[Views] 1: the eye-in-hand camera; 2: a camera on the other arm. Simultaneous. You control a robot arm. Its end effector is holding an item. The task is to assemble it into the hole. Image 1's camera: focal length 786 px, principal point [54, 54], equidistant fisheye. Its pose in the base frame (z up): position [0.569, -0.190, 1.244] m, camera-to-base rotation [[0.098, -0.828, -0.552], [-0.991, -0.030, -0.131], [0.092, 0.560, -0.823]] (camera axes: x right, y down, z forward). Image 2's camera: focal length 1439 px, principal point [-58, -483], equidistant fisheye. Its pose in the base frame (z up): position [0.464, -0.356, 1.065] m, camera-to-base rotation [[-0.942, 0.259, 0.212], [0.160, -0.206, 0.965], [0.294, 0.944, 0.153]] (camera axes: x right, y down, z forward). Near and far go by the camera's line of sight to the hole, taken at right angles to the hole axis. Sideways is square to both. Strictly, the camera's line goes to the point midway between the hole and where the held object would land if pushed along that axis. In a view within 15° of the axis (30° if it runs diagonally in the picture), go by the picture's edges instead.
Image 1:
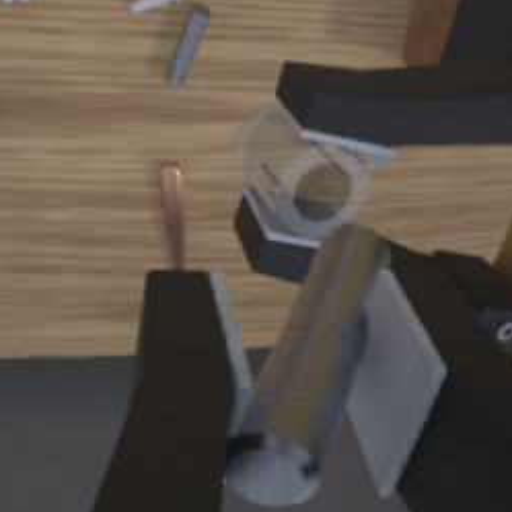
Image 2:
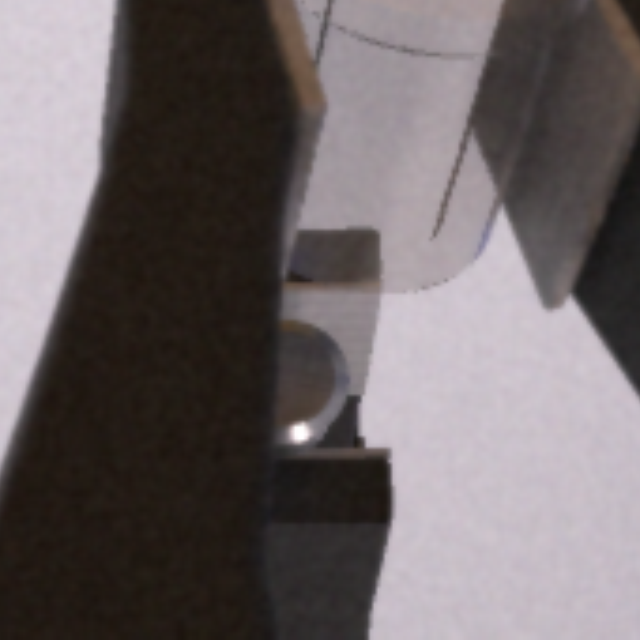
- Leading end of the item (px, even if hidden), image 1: [355, 252]
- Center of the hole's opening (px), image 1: [323, 193]
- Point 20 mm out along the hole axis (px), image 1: [362, 235]
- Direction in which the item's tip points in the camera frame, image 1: [0.49, -0.29, 0.82]
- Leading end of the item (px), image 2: [284, 379]
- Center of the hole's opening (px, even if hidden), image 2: [364, 204]
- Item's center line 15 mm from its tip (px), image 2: [277, 398]
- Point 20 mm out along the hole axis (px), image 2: [315, 365]
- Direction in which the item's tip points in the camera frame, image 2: [-0.17, -0.67, -0.72]
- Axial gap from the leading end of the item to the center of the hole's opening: 28.3 mm
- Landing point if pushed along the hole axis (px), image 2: [346, 161]
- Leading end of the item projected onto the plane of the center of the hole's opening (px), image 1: [300, 188]
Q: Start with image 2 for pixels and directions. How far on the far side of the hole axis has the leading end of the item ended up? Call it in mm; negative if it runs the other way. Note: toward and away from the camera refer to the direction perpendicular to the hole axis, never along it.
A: 4.8
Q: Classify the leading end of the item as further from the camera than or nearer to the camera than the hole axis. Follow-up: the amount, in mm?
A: Further, 4.8 mm
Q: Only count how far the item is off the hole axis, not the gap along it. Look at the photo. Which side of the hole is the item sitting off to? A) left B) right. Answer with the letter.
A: A
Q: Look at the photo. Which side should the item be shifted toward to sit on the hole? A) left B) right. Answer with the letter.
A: B
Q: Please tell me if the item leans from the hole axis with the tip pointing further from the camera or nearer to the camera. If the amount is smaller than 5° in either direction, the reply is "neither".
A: Nearer
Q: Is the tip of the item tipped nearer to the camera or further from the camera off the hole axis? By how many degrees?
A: Nearer, 33°
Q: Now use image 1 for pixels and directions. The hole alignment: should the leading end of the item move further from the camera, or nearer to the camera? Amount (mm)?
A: Further, 4.6 mm
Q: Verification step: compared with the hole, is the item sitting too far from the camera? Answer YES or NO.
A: NO
